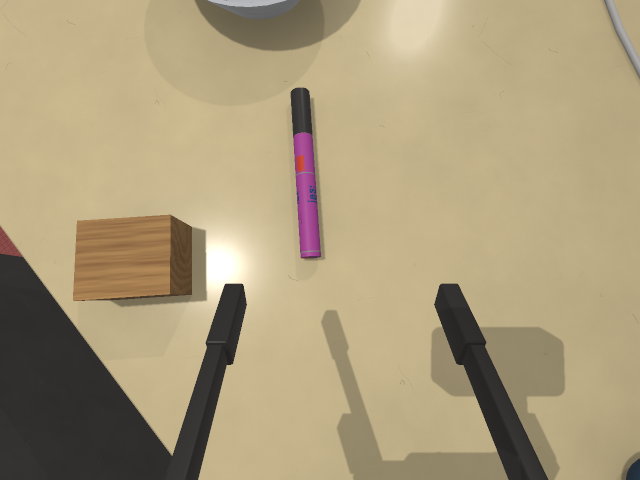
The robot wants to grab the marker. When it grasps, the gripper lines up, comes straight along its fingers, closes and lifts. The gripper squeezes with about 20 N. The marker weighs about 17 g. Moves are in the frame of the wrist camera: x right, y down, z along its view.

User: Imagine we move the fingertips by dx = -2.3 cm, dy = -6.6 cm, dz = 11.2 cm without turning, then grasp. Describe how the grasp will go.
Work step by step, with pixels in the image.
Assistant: Open fingertips: (246, 184) and (356, 184)
Their height above the table: 2.1 cm
Way in: clear.
Between the pads: nothing. They close 0.1 cm to the side of it.
Answer: The fingers miss it, and close on air.
